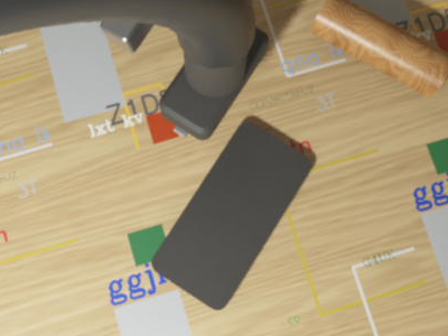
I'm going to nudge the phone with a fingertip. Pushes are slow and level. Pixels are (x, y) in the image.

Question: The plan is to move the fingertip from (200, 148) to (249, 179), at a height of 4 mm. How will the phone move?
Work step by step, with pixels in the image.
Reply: In the image, it goes mostly right.
The center of mass is at (232, 213).
The push's line passes above the center of mass.
Pushing right, above the center of mass, turns it clockwise.
Answer: It slides, and turns clockwise by about 20° (seen from above).
